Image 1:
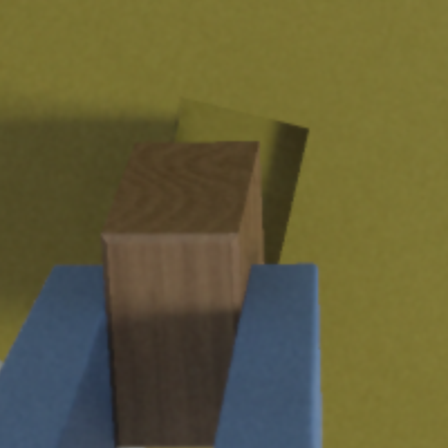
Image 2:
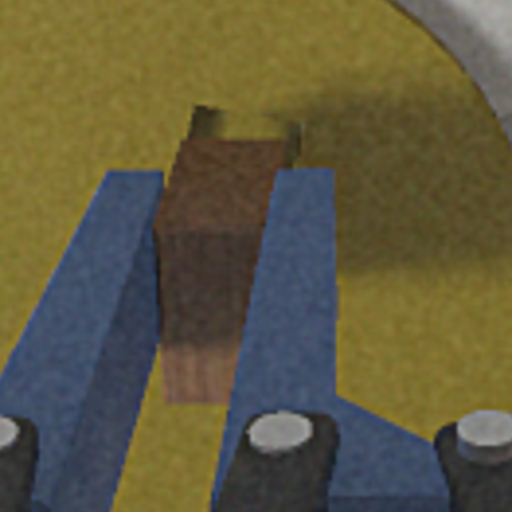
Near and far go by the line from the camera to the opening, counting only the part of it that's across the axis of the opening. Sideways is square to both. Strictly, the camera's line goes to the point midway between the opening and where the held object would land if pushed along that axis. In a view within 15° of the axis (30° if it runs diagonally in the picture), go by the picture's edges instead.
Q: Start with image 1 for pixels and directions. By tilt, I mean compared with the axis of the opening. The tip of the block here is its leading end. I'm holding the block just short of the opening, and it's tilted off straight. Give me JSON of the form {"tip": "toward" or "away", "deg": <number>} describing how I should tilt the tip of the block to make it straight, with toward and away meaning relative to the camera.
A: {"tip": "toward", "deg": 5}

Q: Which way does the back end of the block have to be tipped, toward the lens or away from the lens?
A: Away from the lens

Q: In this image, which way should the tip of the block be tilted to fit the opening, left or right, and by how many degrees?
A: Right, 3 degrees

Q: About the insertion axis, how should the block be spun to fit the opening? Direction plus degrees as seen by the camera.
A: CW 13°

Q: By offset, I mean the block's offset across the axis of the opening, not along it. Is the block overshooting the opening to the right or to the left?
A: left

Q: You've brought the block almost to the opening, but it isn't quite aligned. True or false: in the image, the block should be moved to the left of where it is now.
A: False
